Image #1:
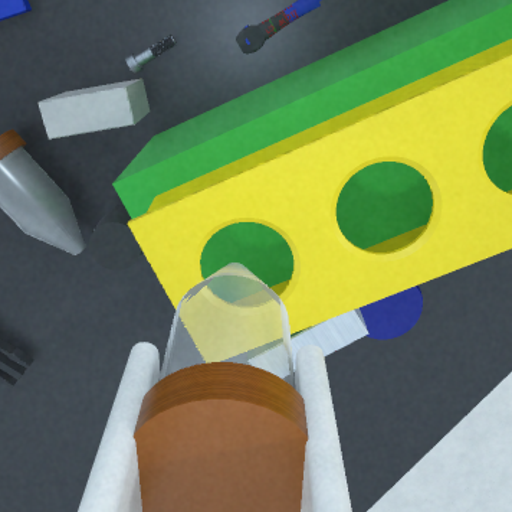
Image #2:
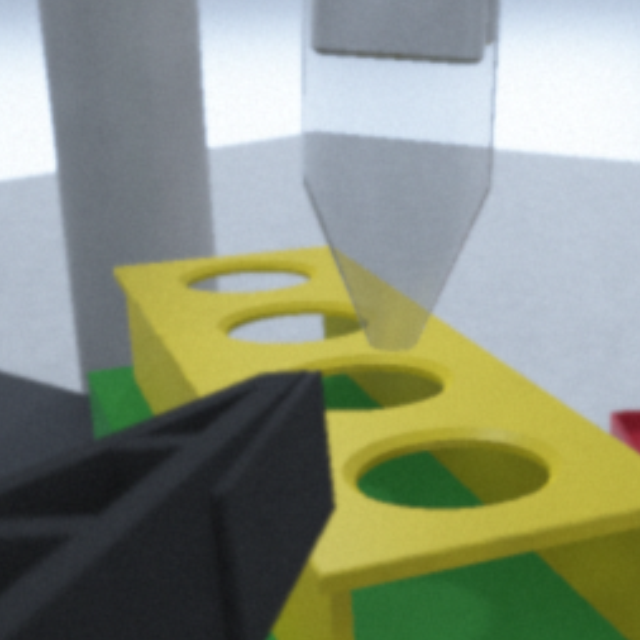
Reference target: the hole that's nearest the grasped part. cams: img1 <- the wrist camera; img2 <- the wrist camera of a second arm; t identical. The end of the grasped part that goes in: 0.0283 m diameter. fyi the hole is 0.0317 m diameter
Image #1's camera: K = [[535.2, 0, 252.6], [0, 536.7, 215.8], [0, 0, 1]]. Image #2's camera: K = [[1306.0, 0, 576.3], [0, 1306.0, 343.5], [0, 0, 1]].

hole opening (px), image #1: (246, 268)
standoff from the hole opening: 21.5 mm
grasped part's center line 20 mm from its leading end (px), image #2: (396, 217)
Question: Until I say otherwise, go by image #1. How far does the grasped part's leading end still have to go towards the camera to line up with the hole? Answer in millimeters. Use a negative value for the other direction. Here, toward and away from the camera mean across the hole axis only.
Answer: -8.4
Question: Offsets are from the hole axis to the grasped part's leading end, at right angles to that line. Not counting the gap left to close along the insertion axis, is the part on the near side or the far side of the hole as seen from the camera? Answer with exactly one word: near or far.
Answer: near
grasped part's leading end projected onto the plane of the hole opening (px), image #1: (237, 244)
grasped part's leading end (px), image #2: (392, 344)
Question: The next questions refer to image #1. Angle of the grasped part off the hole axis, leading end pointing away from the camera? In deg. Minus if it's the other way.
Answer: -4
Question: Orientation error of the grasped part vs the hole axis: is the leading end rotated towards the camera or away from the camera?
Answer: towards
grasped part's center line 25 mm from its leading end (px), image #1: (231, 324)
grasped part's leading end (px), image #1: (235, 273)
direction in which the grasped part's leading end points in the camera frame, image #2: [-0.07, 0.95, 0.29]
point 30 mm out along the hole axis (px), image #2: (447, 285)
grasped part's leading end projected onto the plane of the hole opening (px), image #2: (398, 473)
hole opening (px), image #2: (453, 464)
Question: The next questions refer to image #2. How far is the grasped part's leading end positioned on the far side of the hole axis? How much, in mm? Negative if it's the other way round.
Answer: -2.4
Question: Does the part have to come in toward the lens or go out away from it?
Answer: out
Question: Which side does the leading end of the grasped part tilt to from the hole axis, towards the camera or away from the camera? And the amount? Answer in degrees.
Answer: 1 degree away
